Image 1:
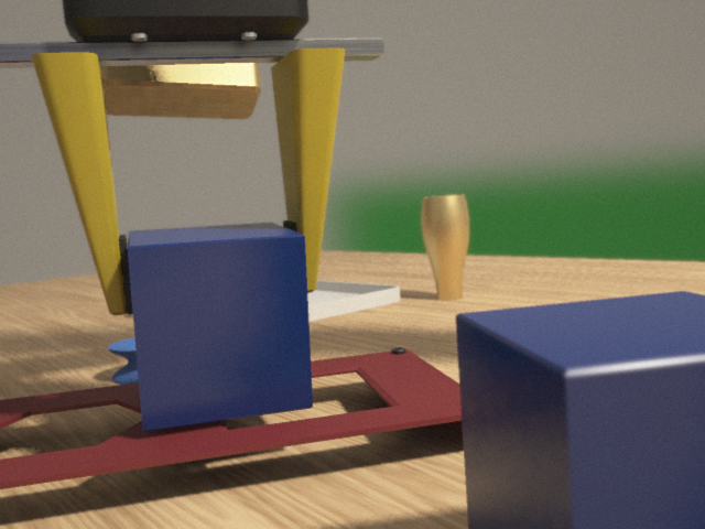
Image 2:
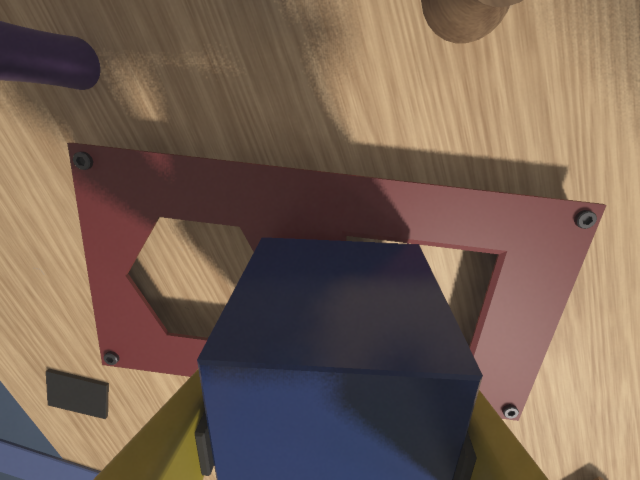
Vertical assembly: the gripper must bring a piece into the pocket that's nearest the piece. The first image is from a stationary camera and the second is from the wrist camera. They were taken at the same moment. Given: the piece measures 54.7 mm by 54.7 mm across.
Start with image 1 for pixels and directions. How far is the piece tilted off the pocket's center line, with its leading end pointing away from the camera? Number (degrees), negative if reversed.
3
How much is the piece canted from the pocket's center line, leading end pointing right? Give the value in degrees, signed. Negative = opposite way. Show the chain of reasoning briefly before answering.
Leading end at (220, 394)
50 mm back along its center line: (211, 256)
If it were straight, that would be at (207, 256)
The difference has a component of 4.2 px right
At about 2.9 px/mm, that's 4.2 / 2.9 = 1.4 mm
Its tail end leans asin(1.4 / 50) = 2° that way, so its leading end points left
Final answer: -2
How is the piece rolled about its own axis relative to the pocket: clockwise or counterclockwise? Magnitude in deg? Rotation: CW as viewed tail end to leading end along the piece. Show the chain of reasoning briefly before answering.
Across its leading end, its midline runs from (143, 404) to (293, 385)
Matched to the pocket, that would run from (143, 402) to (294, 386)
So it's rolled about 4° counterclockwise
Final answer: Counterclockwise, 4 degrees
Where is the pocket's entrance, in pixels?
(299, 394)
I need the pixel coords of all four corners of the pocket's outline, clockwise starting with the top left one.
(220, 385), (355, 368), (393, 404), (227, 428)
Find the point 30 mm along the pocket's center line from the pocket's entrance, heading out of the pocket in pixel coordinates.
(292, 313)
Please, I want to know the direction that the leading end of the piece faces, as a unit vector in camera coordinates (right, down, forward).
[0.04, 0.99, 0.15]
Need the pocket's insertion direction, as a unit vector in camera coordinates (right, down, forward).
[0.07, 0.99, 0.09]
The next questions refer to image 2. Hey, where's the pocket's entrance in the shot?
(408, 311)
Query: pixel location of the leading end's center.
(336, 304)
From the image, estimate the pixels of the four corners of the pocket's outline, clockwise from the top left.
(346, 236), (500, 255), (462, 376), (330, 358)
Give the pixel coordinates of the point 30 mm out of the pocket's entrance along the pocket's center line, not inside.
(425, 366)
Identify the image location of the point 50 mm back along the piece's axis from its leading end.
(333, 427)
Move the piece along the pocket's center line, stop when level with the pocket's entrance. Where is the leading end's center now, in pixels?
(336, 299)
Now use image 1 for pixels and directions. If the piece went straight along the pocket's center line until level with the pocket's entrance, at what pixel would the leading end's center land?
(221, 404)
